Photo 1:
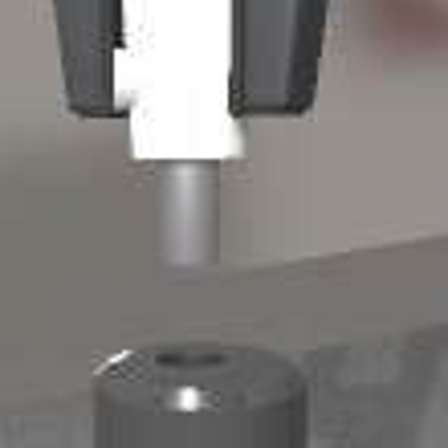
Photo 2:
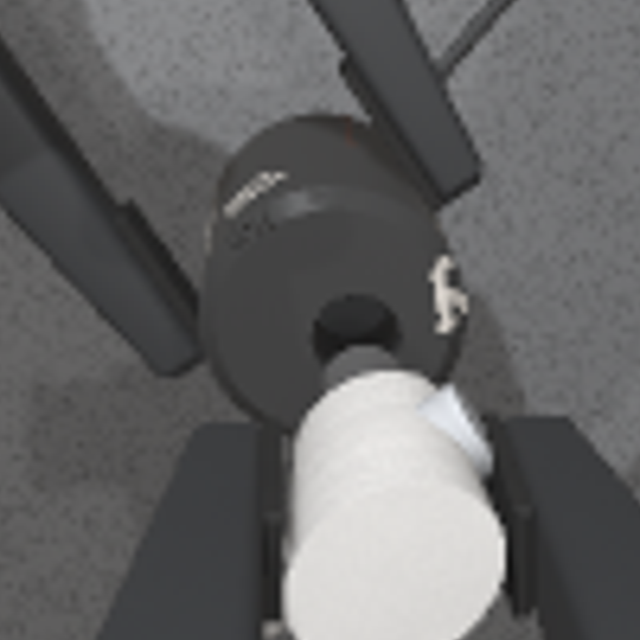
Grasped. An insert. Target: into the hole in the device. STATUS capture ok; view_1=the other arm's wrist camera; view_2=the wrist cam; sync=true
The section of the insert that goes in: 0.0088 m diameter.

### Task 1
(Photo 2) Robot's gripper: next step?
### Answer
It's lined up and straight, so push it straight in.
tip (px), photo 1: (189, 261)
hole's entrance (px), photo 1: (190, 359)
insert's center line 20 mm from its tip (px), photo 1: (189, 121)
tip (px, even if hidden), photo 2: (363, 383)
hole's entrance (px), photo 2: (356, 337)
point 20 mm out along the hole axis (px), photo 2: (366, 402)
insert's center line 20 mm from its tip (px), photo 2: (376, 459)
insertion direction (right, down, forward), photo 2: [-0.03, -0.21, 0.98]
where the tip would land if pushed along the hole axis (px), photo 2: (356, 337)
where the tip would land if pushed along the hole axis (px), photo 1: (190, 359)
